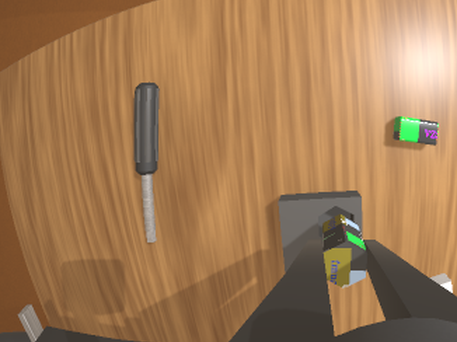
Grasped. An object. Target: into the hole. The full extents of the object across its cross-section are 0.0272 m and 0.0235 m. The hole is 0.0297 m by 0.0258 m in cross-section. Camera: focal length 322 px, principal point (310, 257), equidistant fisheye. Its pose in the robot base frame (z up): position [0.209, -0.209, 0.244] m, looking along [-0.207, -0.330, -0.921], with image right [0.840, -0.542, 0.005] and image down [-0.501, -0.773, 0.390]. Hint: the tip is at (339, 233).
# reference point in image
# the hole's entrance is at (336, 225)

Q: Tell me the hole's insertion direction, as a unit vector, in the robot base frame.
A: [0.00, 0.00, -1.00]
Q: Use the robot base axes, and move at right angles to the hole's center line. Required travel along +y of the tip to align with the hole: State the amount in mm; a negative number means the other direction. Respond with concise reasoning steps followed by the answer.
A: Move right ≈ -0.7 mm, along [0.96, -0.29, 0.00]
Move to the far side ≈ -1.3 mm, along [-0.29, -0.96, 0.00]
y: -0.7 × -0.29 + -1.3 × -0.96 = 1.5 mm
=> 1.5
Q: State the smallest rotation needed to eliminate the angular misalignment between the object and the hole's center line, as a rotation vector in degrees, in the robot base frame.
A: [1, 2, 0]
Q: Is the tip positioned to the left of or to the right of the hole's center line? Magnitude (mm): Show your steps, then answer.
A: Tip at (339, 233), hole at (336, 225)
Gap along the axis ≈ 13.7 mm
Pushed straight in, it lands at (337, 227)
Its miss has a component of 0.9 px right
Scale that way ≈ 1.39 px/mm
Offset = 0.9 / 1.39 = 0.6 mm
=> Right, 0.6 mm
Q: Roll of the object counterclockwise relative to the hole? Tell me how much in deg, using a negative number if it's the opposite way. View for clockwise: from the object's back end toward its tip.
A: -4
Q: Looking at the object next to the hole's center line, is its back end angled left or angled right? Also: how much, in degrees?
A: Left, 2 deg
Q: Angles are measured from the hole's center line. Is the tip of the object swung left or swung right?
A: It's swung right.
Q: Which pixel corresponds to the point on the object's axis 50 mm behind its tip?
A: (344, 263)
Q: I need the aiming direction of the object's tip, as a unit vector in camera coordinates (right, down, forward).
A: [0.03, -0.39, 0.92]
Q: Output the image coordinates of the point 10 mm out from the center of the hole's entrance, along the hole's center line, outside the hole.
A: (337, 230)
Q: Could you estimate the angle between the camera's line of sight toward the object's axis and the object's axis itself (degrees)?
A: 19 deg
